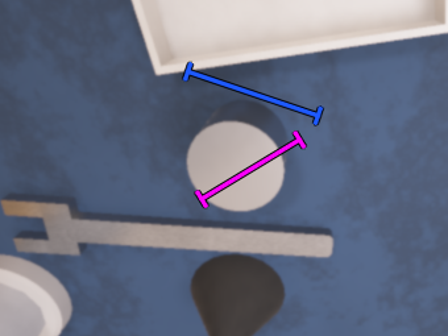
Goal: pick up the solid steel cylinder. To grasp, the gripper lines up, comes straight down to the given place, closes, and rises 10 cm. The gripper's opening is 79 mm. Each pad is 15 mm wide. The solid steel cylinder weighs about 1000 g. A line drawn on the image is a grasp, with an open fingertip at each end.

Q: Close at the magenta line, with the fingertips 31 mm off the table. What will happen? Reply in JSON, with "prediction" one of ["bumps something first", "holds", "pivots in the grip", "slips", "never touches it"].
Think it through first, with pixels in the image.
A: Open fingertips: (201, 199) and (299, 139)
Way in: clear.
The fingers overlap it by 18 mm from their tips.
Width at the pads: 57 mm
Once gripped, the pads press on it about 5° from head-on.
Weight: about 1000 g
Center of mass: (241, 154), 10 mm horizontally from the middle of where it's gripped
The pads can hold that.
Answer: {"prediction": "holds"}
